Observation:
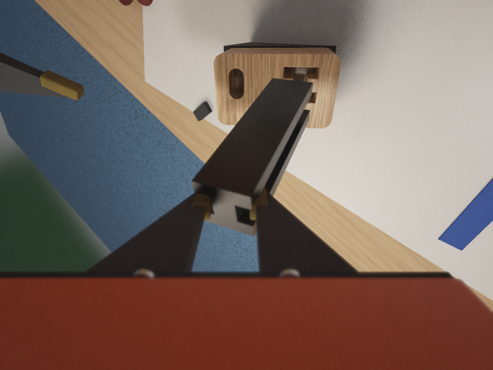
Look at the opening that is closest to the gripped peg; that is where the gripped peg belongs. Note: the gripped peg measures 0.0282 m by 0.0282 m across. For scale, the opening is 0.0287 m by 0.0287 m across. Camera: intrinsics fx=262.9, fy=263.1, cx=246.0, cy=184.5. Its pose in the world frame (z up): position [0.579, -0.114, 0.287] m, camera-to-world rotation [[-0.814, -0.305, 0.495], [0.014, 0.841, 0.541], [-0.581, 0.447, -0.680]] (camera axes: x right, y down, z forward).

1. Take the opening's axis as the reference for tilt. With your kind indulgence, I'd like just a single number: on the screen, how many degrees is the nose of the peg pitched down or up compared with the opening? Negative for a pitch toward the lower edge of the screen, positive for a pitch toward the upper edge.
+13.1°
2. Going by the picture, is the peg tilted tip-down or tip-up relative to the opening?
tip-up
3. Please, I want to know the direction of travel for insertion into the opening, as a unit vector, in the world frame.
[0.46, 0.00, -0.89]
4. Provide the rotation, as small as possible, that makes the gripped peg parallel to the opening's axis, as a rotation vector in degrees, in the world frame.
[12, -15, 6]
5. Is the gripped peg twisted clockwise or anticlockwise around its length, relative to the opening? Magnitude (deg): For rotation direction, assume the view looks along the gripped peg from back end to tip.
0.3 degrees clockwise
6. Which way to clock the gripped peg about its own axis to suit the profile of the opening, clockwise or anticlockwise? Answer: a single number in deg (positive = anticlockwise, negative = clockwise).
+0.3
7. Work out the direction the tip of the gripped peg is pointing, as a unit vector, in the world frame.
[0.19, -0.22, -0.96]
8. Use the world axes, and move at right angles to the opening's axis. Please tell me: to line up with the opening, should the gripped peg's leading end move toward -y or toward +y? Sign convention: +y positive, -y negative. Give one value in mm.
-0.1
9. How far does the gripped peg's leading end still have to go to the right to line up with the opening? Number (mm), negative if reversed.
+7.3
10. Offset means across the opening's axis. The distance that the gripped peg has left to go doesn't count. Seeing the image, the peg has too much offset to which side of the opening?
The left
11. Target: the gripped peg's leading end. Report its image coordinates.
[291, 99]
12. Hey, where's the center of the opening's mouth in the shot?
[300, 85]
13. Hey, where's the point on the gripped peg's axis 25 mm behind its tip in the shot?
[280, 117]
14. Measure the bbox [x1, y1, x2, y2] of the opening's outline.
[282, 67, 319, 102]
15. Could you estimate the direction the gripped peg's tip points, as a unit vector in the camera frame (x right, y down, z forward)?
[0.39, -0.67, 0.63]
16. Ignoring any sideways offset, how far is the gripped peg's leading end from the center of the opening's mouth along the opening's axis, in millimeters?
Unclear when looking along the axis: probably 35 to 61 mm. A side view would help.
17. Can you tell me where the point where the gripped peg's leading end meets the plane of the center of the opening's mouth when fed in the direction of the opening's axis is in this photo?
[291, 85]
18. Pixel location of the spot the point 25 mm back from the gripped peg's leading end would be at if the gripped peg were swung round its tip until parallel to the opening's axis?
[291, 110]
